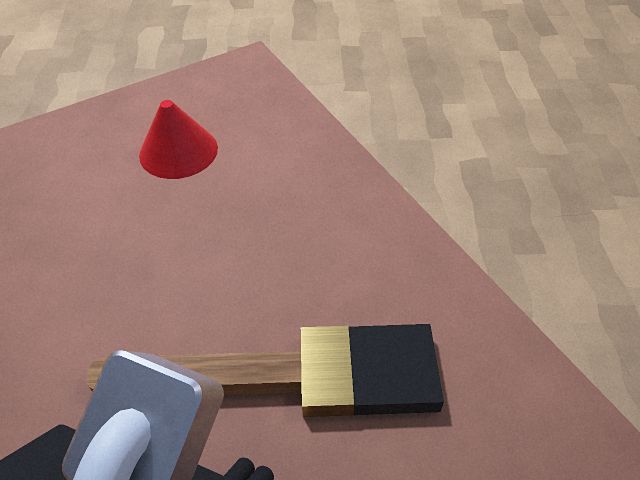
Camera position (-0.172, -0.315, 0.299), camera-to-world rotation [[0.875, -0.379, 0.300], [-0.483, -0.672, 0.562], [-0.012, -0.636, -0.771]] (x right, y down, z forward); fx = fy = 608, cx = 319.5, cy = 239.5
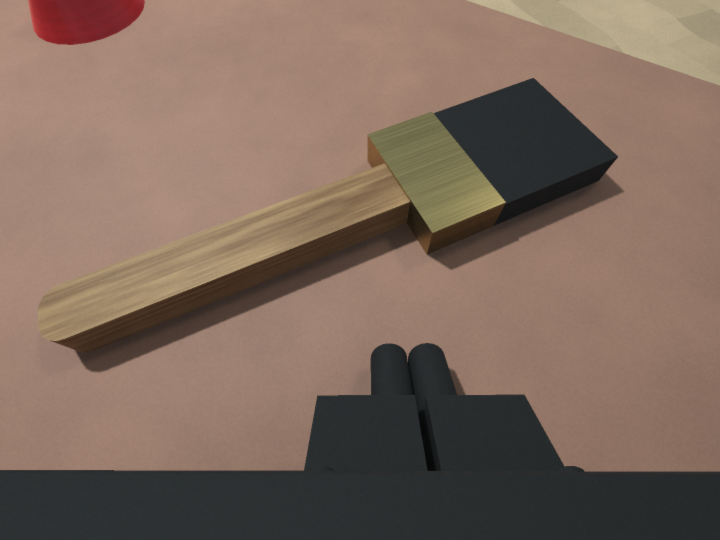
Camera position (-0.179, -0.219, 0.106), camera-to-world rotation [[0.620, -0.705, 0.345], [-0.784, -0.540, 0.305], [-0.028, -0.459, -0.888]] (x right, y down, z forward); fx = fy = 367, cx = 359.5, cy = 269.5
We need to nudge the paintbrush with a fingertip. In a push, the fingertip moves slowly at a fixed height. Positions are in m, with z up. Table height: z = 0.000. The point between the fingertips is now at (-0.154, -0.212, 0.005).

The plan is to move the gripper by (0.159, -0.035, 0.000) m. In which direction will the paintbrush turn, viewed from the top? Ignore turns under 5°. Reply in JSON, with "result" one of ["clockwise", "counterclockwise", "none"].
{"result": "none"}

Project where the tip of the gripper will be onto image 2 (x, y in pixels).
(712, 93)

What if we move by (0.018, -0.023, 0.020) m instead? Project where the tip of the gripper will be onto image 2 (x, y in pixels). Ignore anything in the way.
(548, 337)

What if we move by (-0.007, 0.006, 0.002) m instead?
(373, 361)
